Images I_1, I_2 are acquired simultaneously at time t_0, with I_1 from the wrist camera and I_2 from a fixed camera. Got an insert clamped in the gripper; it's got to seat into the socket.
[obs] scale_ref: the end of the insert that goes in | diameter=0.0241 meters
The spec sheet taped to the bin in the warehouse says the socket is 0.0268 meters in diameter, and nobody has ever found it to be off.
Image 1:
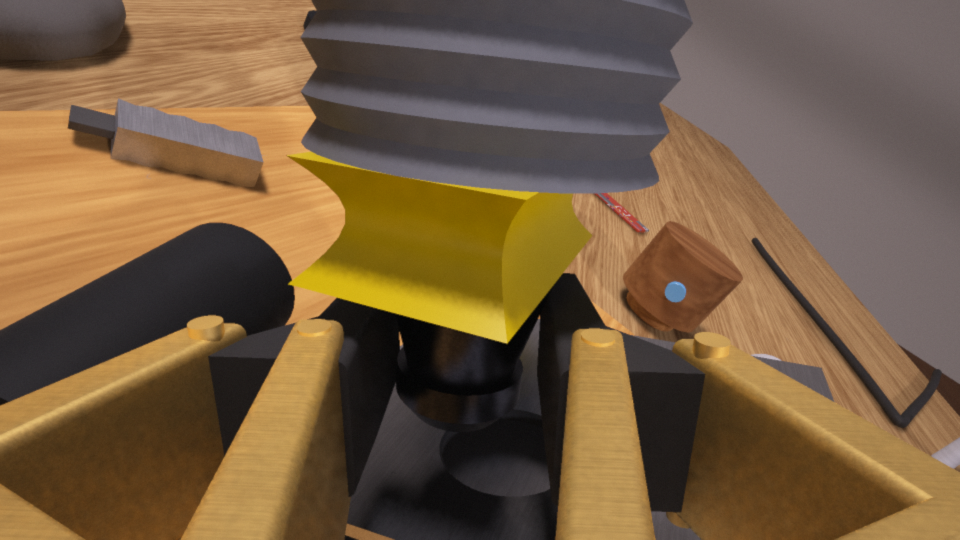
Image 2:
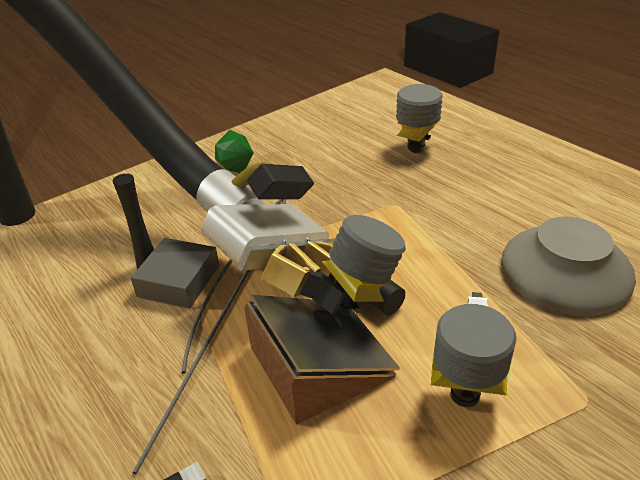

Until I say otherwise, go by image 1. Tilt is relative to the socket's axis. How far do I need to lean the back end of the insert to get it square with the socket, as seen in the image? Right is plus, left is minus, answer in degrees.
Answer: -5°
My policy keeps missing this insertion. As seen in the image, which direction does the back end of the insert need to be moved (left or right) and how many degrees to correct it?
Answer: Left, 5 degrees
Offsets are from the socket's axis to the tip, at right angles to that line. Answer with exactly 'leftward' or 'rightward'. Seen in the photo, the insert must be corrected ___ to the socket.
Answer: rightward
